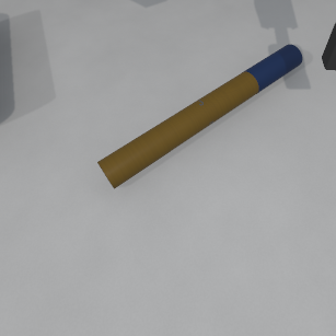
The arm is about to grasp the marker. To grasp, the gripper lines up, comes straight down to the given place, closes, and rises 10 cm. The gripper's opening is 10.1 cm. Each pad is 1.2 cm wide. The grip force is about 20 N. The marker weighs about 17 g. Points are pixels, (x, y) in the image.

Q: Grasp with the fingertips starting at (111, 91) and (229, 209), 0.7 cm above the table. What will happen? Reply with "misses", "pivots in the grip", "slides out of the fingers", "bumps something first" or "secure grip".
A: secure grip
